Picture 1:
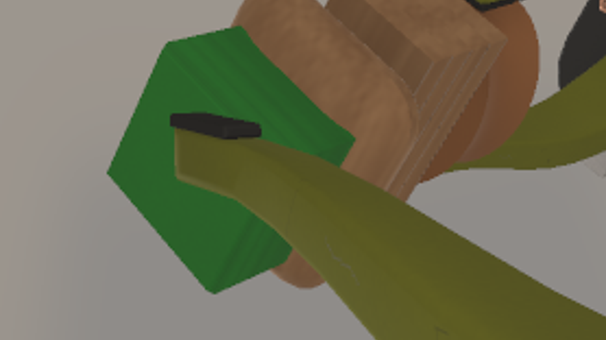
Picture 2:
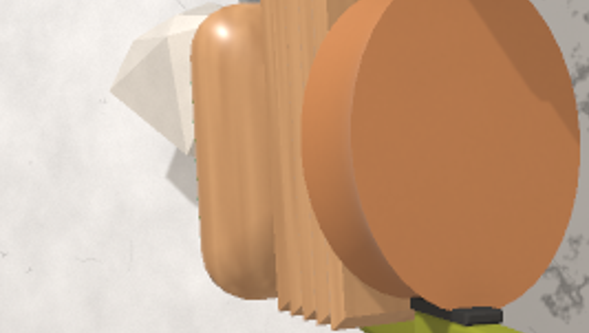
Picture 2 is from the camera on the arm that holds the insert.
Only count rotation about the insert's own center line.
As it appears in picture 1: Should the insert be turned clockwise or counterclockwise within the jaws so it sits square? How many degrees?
counterclockwise, 3°
